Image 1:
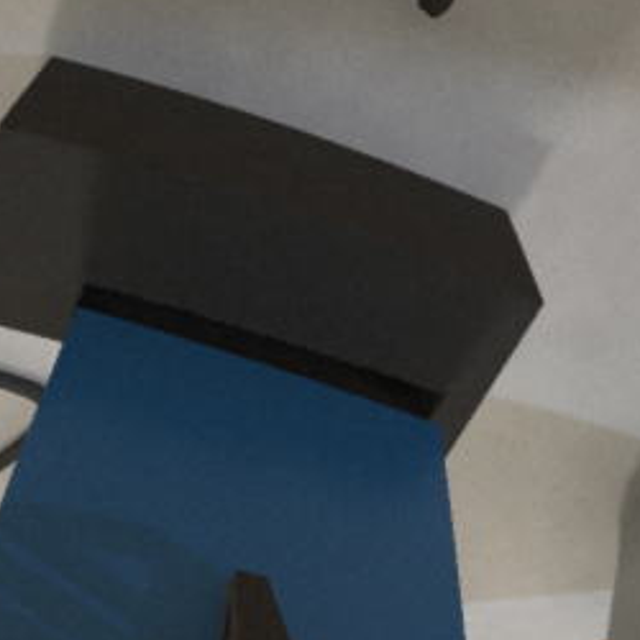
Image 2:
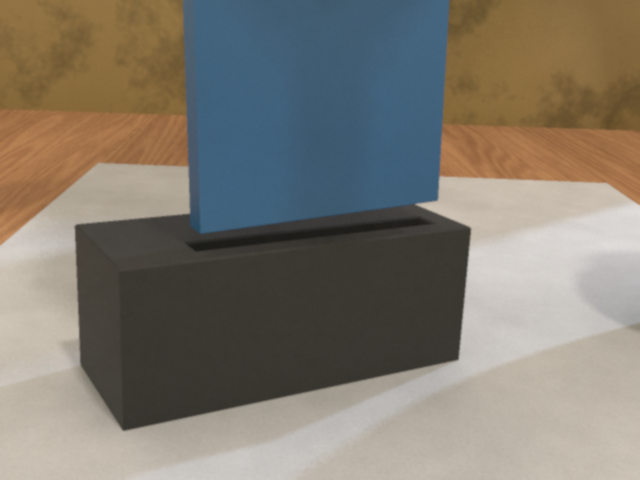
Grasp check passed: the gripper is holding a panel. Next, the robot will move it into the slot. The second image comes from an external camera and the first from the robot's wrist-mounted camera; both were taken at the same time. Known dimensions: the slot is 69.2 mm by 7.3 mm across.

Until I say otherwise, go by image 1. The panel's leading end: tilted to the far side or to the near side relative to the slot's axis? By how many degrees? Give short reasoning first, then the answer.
Leading end at [259, 378]
30 mm back along its center line: [246, 488]
If it were straight, that would be at [252, 490]
The difference has a component of 1.5 px to the near side
At about 4.81 px/mm, that's 1.5 / 4.81 = 0.3 mm
Its back end leans asin(0.3 / 30) = 1° that way, so its leading end points to the far side
=> Far side, 1 degree
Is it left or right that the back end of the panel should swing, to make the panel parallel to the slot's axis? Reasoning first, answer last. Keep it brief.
Leading end at [259, 378]
30 mm back along its center line: [246, 488]
If it were straight, that would be at [252, 490]
The difference has a component of 5.9 px left
At about 6.48 px/mm, that's 5.9 / 6.48 = 0.9 mm
Its back end leans asin(0.9 / 30) = 2° that way, so its leading end points right
=> Right
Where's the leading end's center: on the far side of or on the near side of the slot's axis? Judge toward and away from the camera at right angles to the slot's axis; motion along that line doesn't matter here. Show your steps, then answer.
Image 1: leading end at [259, 378], slot at [263, 353]
Image 2: leading end at [321, 213], slot at [317, 232]
Let g be the gap along the axis, d the offset away from image 1's camera, and s the offset to the right in image 1
s ≈ -0.5 mm
In image 1 it looks 4.4 mm out along the axis: 0.55 g + 0.83 d = 4.4
In image 2 it looks 4.9 mm out along the axis: 0.96 g - 0.19 d + 0.2 s = 4.9
Solving: g = 5.5 mm, d = 1.6 mm
=> Far side
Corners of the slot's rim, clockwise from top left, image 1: [83, 283], [443, 395], [426, 424], [74, 316]
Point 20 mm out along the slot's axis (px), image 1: [259, 420]
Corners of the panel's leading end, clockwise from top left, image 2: [190, 227], [423, 195], [438, 201], [200, 234]
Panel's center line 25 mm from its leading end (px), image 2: [322, 115]
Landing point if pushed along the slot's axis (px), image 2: [320, 234]
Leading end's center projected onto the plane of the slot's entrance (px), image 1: [260, 361]
